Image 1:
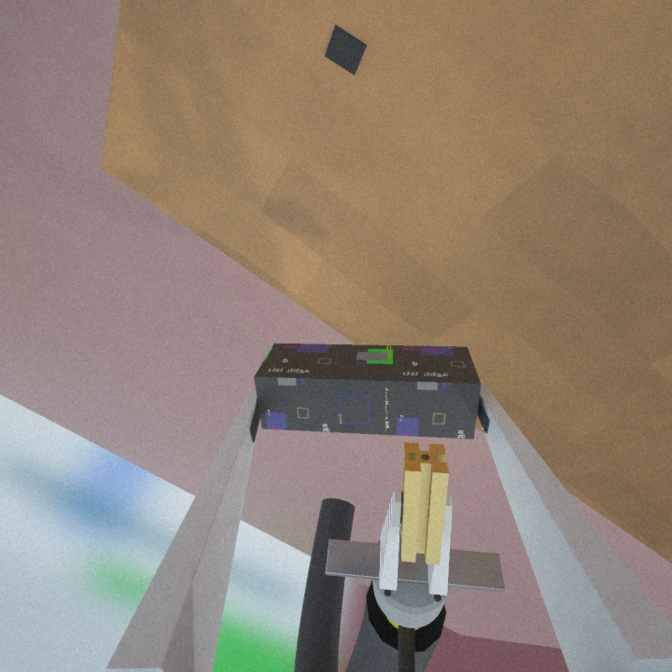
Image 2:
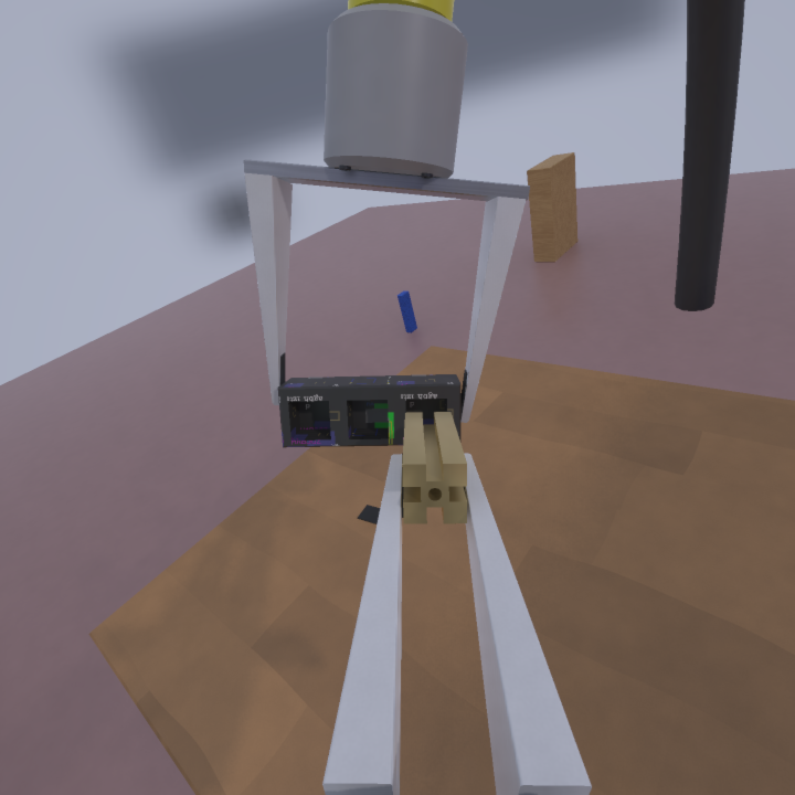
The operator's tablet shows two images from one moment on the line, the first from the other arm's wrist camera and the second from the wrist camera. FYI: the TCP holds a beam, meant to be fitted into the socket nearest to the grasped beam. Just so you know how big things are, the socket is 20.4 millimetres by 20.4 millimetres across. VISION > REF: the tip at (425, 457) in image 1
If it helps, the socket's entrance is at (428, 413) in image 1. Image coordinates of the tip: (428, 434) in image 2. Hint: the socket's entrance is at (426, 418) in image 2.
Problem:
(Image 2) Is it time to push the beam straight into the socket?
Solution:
Yes. It's lined up and straight, so guide it straight in.

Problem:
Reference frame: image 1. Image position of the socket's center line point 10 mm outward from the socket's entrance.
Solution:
(427, 431)

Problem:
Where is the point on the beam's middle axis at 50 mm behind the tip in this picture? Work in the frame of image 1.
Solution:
(420, 528)

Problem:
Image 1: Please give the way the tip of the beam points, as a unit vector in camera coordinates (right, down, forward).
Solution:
[-0.04, -0.90, -0.43]

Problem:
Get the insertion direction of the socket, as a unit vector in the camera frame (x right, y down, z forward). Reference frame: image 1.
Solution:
[-0.04, -0.90, -0.43]

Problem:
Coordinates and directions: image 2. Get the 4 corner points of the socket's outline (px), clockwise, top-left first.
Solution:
(405, 399), (447, 398), (447, 438), (406, 438)

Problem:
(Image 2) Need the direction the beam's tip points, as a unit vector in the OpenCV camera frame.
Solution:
[0.03, -0.22, 0.98]

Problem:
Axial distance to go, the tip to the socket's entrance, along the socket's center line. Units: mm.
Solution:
26 mm

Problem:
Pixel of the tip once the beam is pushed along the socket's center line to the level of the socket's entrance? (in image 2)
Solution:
(426, 418)

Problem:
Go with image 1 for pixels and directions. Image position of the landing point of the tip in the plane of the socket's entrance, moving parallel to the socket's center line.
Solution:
(428, 413)

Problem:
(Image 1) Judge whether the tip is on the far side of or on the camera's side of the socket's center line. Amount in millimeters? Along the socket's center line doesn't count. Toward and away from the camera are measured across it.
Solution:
0 mm
